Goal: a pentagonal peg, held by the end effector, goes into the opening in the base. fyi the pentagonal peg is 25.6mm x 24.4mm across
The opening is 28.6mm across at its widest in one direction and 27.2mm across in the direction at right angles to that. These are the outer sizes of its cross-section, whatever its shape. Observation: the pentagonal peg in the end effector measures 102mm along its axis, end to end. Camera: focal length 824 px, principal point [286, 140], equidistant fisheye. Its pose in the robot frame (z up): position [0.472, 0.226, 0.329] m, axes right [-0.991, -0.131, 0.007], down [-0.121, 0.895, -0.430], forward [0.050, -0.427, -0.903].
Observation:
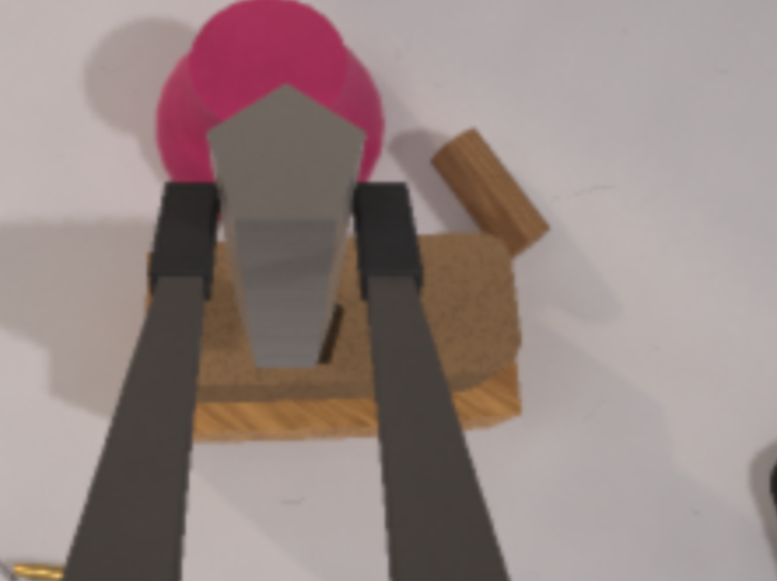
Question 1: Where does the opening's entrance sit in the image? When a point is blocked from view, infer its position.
[298, 325]

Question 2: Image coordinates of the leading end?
[285, 328]

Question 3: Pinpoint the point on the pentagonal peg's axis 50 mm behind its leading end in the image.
[285, 267]

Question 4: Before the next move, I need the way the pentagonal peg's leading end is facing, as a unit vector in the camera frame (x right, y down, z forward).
[0.00, 0.48, 0.88]

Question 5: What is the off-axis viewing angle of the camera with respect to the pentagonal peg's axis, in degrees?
15°

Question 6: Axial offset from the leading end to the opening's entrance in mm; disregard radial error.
Unclear from nearly end-on: probably 4 to 30 mm. A look from the side would help.

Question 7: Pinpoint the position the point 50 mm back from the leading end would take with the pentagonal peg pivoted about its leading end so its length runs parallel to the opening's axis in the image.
[287, 278]

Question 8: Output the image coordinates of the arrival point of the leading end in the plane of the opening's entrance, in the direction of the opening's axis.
[285, 343]

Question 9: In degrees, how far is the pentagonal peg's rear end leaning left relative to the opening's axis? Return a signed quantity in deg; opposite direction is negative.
0

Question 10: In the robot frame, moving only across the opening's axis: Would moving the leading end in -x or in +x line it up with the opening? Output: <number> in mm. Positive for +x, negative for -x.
-3.1

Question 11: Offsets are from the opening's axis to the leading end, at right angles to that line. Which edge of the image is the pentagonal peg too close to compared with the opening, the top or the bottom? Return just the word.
bottom

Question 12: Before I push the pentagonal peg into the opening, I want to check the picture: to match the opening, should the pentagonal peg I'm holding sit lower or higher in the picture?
higher

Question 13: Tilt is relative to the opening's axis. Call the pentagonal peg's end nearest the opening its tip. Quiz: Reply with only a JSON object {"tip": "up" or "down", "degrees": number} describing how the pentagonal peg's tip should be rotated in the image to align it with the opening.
{"tip": "up", "degrees": 3}

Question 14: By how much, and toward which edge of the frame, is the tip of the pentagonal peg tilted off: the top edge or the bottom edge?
3° toward the bottom edge

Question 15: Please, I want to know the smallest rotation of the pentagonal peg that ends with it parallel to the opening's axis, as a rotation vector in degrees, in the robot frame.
[-3, -1, 0]

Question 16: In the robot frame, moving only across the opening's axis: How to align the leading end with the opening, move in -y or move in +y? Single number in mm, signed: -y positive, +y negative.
6.1

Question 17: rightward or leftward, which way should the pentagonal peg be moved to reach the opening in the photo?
rightward

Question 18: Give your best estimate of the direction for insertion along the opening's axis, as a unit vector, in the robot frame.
[0.00, 0.00, -1.00]
